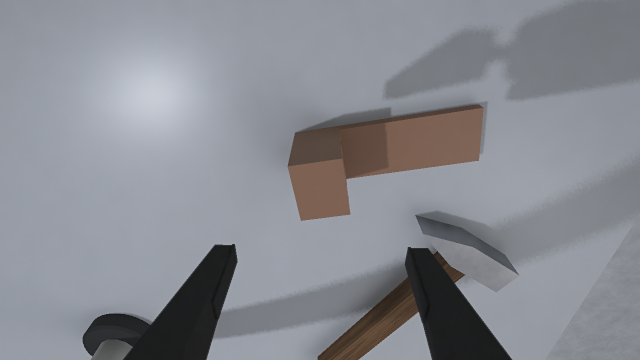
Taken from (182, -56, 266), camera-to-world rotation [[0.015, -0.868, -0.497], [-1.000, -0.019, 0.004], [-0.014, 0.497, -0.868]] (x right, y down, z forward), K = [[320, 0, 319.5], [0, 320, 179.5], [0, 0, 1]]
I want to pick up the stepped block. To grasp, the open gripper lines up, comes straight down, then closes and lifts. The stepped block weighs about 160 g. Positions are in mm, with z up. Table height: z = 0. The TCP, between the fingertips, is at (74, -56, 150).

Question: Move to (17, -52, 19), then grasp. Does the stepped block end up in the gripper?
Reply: No

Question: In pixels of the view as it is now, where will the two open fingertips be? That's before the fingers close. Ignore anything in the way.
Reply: (272, 201) and (361, 202)

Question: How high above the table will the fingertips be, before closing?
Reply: 19 mm
